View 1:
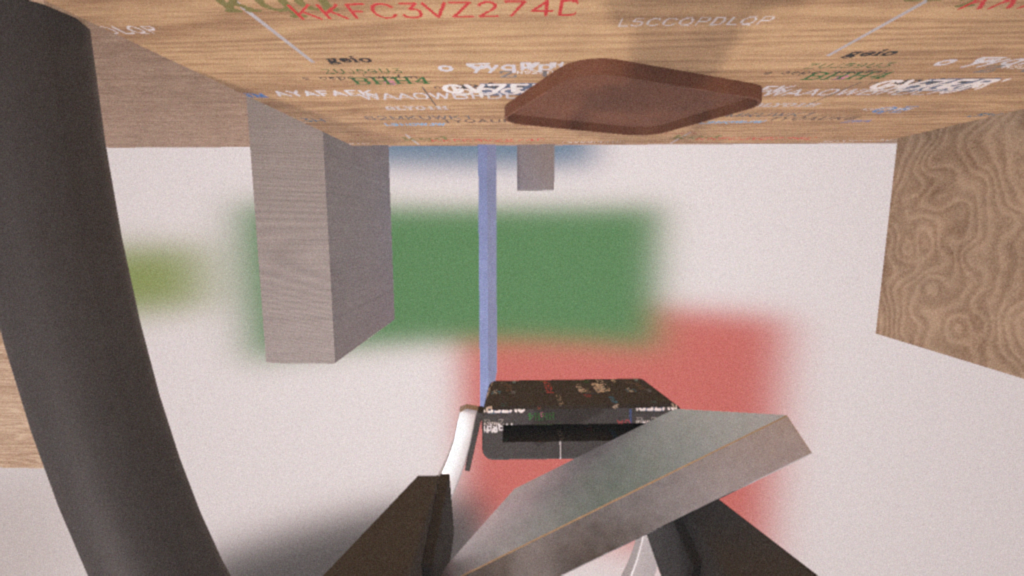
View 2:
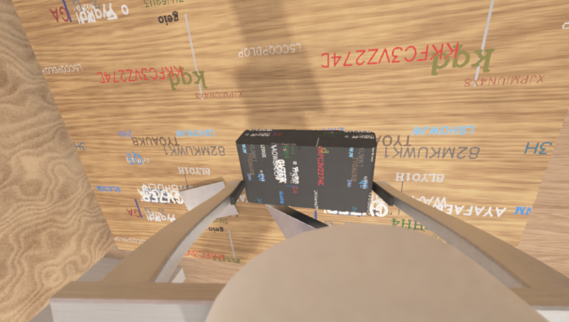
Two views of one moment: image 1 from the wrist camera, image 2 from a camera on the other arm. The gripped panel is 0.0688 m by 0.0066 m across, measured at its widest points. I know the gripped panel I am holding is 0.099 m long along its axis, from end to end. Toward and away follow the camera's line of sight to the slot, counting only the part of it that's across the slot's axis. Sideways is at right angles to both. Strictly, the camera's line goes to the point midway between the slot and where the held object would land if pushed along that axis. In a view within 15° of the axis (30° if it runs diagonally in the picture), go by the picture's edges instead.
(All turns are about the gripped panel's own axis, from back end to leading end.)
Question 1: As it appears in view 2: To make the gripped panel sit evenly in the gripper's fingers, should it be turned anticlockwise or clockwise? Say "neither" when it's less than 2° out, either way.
anticlockwise

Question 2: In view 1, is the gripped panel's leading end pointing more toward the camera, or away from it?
away

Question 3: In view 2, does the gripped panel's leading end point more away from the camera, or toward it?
toward

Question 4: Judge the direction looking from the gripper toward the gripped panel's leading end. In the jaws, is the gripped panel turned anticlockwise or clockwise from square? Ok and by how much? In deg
anticlockwise, 25°
